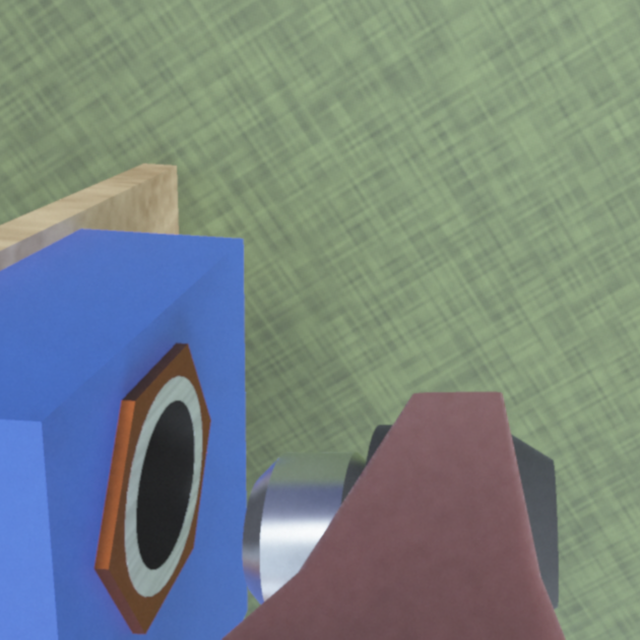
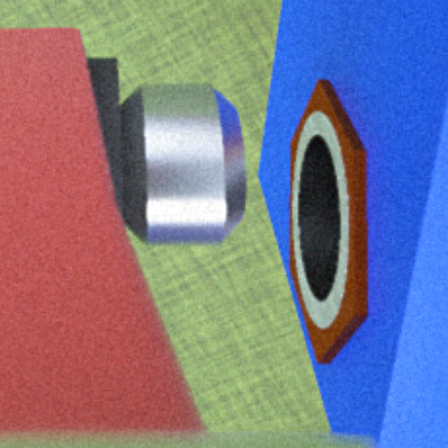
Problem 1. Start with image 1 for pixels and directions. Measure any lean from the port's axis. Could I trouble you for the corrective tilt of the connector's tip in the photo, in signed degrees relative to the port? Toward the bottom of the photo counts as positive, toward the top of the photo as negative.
-4°
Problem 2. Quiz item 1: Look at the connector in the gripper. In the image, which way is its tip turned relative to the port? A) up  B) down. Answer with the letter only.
B
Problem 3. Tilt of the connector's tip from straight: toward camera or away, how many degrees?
Away, 4°
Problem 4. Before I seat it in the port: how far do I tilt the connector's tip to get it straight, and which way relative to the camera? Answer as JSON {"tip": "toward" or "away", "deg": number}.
{"tip": "toward", "deg": 4}
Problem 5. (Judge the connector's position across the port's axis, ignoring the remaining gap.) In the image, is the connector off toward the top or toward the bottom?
Bottom
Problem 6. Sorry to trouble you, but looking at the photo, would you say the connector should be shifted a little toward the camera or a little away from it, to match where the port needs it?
toward
